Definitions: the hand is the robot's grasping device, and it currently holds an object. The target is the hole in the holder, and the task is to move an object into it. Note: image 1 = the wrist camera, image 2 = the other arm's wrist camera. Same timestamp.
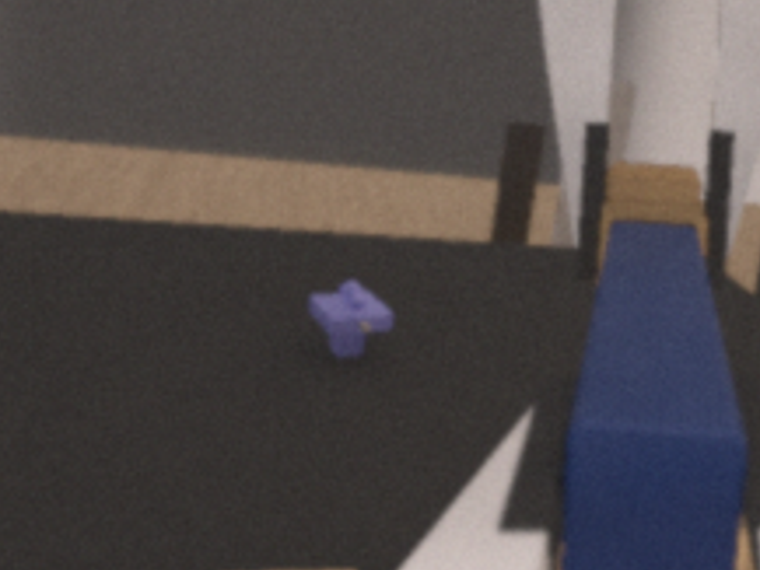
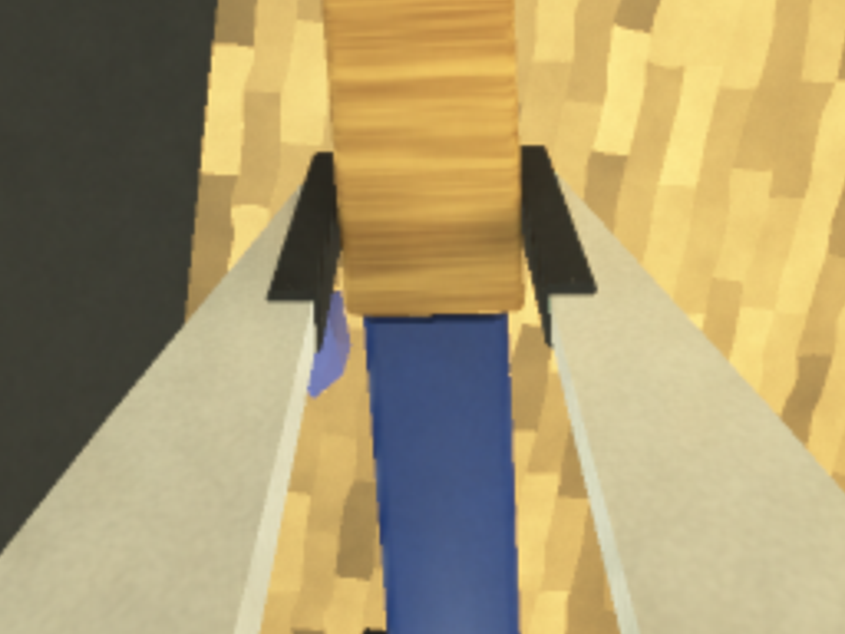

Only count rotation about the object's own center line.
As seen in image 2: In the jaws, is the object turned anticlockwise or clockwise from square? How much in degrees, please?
6 degrees anticlockwise

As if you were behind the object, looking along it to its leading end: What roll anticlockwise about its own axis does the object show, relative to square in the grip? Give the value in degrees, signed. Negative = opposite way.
-6

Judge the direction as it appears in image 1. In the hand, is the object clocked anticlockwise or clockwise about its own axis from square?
clockwise

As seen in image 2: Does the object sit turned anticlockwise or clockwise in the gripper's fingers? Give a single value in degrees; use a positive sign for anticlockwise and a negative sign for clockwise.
6
